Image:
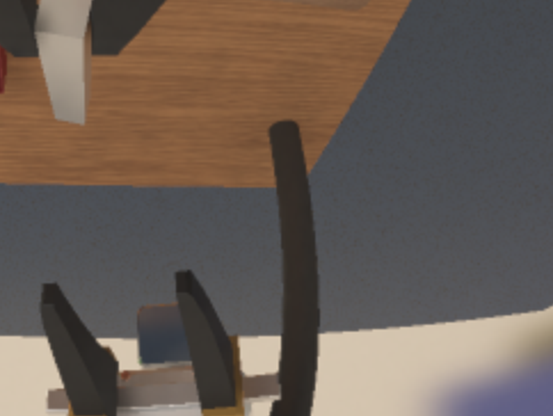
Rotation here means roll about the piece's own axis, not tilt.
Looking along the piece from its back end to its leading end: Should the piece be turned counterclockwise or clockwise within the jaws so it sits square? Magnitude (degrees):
Counterclockwise, 11°
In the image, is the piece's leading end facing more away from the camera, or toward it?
Away
